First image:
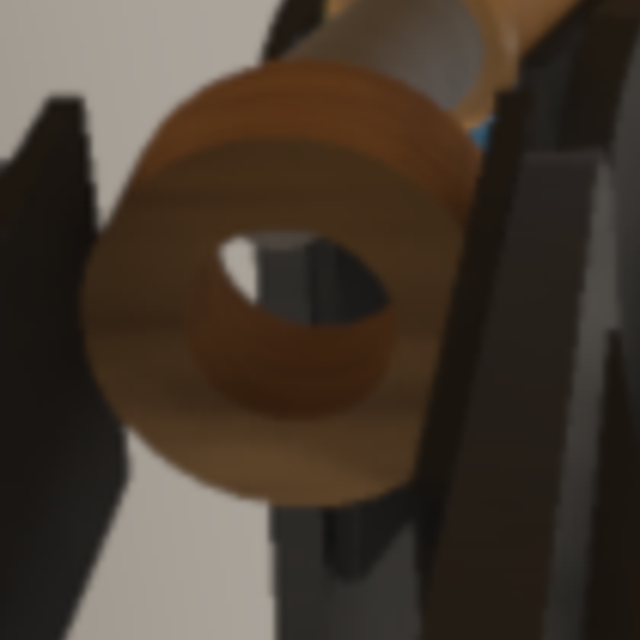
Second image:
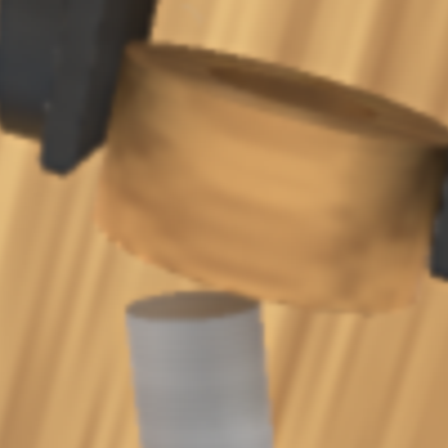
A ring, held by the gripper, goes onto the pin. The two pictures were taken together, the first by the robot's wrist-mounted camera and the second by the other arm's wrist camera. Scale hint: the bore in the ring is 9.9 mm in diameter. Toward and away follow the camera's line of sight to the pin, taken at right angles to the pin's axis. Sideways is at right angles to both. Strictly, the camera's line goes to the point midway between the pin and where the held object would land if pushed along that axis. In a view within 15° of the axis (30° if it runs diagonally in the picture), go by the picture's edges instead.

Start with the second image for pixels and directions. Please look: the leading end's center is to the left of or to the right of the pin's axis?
right
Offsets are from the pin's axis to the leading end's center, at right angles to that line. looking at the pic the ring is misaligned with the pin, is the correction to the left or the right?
to the left
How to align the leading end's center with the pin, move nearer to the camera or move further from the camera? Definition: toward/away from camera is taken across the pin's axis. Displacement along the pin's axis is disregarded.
further
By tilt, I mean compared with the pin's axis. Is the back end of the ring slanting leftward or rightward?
It slants rightward.
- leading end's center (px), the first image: x=319, y=238
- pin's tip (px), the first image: x=264, y=176
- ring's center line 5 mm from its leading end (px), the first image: x=304, y=282
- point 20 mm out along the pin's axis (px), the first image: x=64, y=354
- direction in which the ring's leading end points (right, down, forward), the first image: [-0.01, -0.42, 0.91]
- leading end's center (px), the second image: x=256, y=260
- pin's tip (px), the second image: x=193, y=305
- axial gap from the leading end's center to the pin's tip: 3 mm
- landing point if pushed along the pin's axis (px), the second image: x=261, y=309
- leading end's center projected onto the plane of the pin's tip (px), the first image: x=343, y=214
